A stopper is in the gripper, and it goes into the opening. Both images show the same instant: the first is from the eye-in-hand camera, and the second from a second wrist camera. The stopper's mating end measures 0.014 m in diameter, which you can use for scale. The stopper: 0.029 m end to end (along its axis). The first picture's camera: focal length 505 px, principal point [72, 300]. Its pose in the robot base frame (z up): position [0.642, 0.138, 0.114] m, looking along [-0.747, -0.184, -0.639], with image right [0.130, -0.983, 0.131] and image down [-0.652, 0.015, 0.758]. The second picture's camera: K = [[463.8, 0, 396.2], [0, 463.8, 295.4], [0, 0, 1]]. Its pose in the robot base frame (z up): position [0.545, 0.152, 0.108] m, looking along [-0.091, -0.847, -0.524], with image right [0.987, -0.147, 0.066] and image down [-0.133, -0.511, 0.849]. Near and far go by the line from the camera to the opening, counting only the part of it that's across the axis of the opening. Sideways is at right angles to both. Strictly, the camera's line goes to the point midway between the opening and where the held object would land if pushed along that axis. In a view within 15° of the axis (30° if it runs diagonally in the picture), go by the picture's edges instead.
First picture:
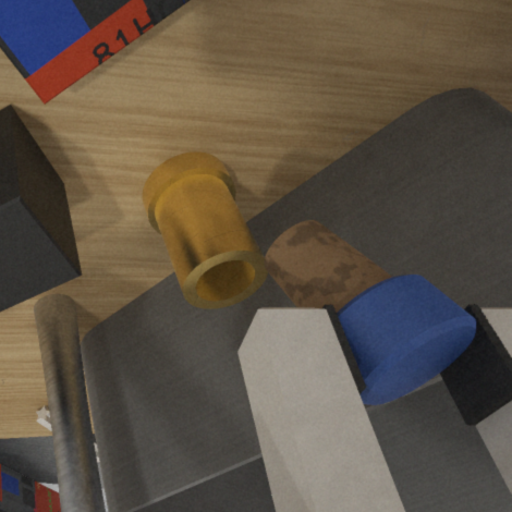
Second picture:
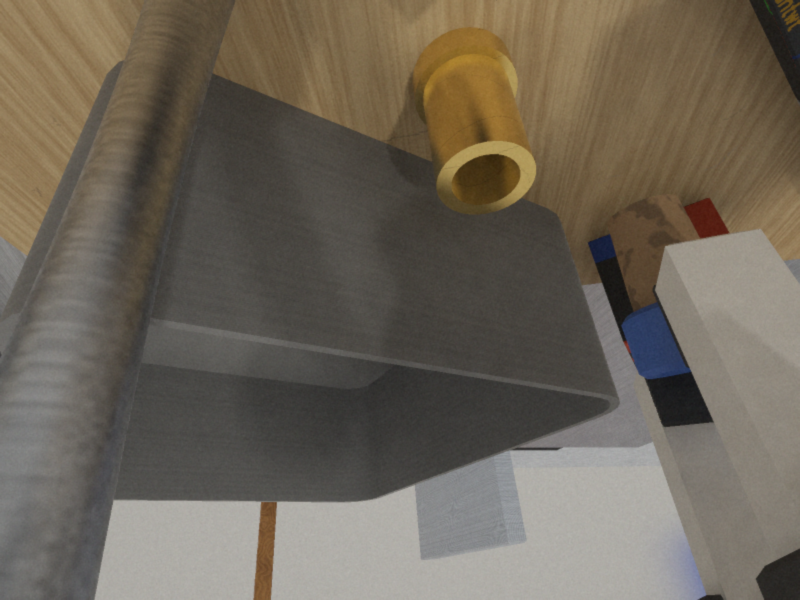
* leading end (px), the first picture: [293, 247]
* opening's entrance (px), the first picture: [225, 281]
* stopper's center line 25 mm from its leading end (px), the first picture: [397, 347]
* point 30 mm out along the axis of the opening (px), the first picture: [272, 388]
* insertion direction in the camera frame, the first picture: [-0.13, -0.76, 0.64]
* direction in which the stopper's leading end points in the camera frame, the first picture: [-0.36, -0.68, 0.64]
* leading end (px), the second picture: [641, 212]
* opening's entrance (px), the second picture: [485, 181]
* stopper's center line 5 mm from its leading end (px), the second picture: [651, 236]
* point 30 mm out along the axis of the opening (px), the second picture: [513, 301]
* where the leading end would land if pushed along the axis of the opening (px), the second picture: [615, 154]
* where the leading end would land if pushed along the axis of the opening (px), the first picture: [261, 194]

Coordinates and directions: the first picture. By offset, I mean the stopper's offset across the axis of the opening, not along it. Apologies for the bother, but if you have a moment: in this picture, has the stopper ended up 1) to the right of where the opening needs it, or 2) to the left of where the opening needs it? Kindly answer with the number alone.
1

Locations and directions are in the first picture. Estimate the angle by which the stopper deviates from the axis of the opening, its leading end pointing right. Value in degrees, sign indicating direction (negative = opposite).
-13

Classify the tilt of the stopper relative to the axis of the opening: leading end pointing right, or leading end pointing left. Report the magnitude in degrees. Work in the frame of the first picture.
left, 13 degrees

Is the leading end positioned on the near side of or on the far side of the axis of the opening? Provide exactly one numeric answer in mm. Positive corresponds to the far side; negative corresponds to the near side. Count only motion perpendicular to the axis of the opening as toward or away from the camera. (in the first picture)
-21.6
